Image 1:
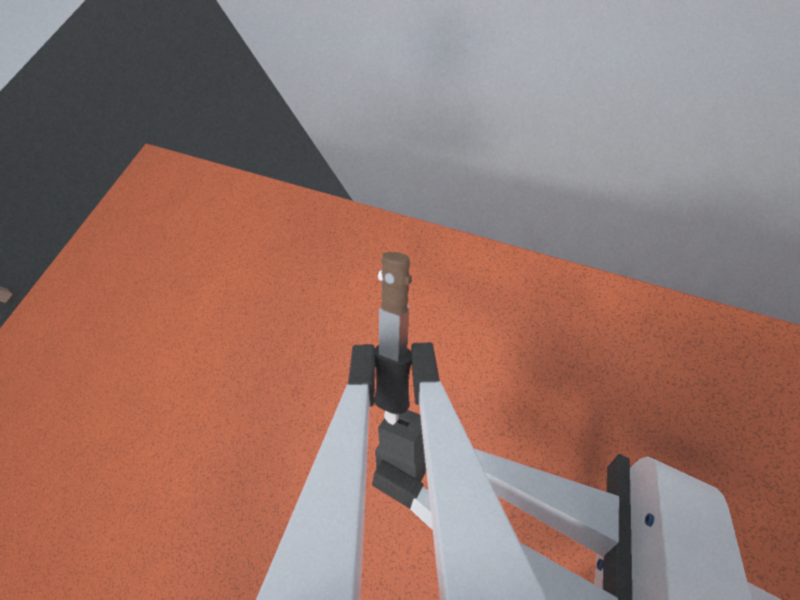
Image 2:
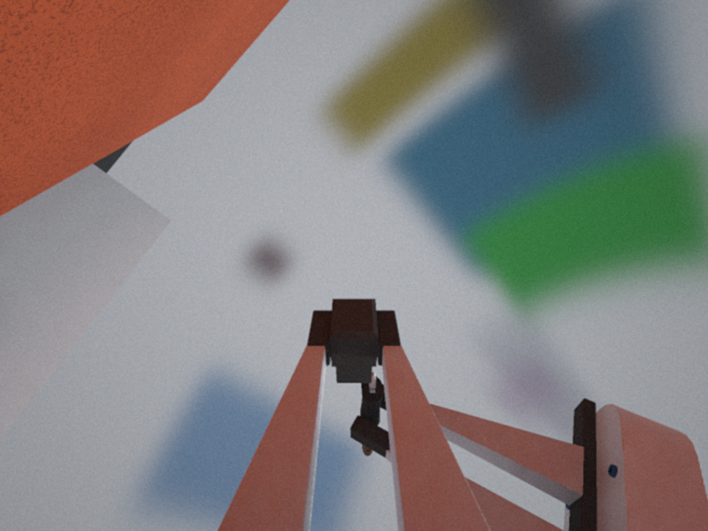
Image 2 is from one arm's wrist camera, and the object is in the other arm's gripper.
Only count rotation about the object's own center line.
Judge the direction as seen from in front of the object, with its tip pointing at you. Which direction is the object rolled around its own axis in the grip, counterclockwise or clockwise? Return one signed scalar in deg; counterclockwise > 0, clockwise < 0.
31.5
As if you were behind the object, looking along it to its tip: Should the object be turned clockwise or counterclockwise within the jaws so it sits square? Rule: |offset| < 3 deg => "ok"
Counterclockwise
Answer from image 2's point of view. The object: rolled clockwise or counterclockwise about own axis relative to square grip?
Counterclockwise
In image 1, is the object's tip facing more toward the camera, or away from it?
Away
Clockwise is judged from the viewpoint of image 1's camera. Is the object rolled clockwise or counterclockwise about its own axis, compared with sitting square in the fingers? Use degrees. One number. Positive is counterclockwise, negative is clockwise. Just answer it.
-31.5
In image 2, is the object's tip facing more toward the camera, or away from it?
Toward
